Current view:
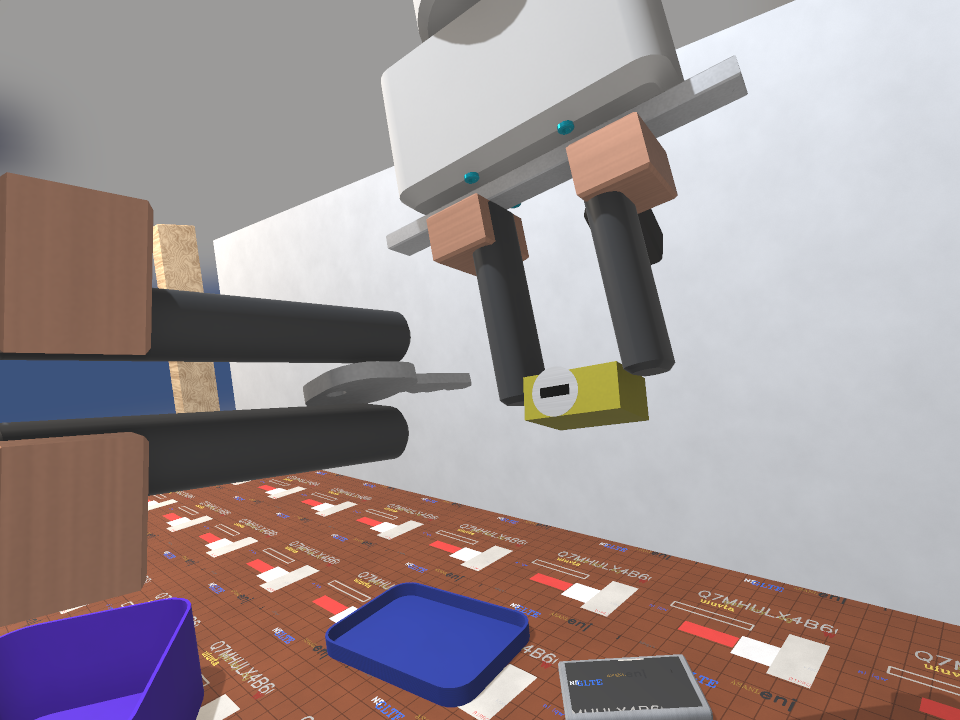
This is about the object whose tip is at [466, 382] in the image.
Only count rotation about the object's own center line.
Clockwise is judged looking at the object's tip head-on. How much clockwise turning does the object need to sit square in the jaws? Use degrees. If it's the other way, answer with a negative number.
-20
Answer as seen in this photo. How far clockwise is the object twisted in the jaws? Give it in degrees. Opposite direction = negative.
-20
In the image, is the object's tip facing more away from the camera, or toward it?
Away
